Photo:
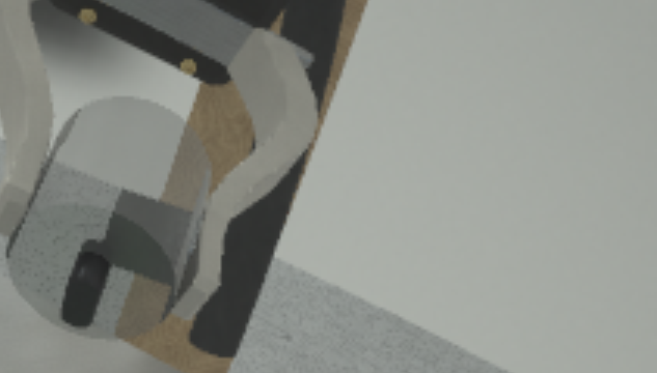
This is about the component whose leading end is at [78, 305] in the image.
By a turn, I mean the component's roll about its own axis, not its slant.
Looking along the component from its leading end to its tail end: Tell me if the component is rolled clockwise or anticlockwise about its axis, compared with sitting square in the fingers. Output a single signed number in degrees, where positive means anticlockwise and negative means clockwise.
14.2
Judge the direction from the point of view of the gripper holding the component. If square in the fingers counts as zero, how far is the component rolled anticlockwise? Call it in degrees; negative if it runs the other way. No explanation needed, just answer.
-14.2
